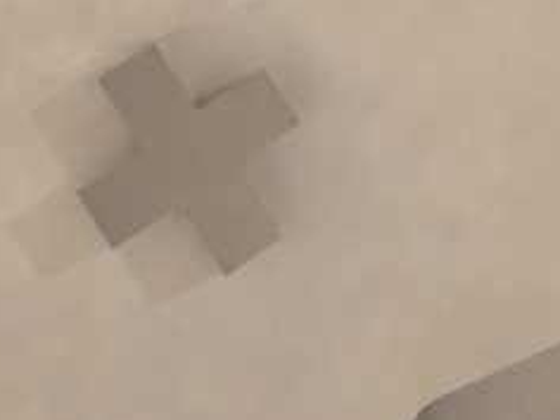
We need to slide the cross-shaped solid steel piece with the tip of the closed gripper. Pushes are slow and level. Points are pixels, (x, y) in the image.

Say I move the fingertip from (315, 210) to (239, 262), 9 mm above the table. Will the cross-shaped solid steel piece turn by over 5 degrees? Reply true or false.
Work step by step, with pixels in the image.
In the image, it goes mostly left.
The center of mass is at (189, 156).
The push's line passes below the center of mass.
Pushing left, below the center of mass, turns it clockwise.
Answer: true
